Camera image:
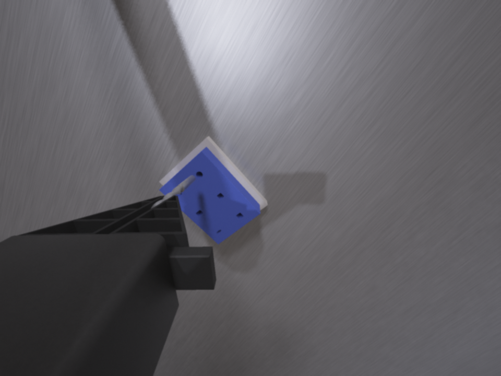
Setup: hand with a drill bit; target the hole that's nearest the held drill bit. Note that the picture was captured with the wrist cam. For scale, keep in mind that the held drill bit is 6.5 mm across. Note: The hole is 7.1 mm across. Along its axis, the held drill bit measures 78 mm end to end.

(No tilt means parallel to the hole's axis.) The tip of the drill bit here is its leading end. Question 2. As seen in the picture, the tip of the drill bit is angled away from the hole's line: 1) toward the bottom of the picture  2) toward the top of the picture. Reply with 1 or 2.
1

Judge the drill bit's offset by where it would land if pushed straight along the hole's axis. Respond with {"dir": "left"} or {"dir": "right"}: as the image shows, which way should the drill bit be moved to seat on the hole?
{"dir": "right"}

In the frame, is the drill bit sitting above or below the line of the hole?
Above

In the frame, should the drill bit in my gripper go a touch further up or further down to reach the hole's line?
down
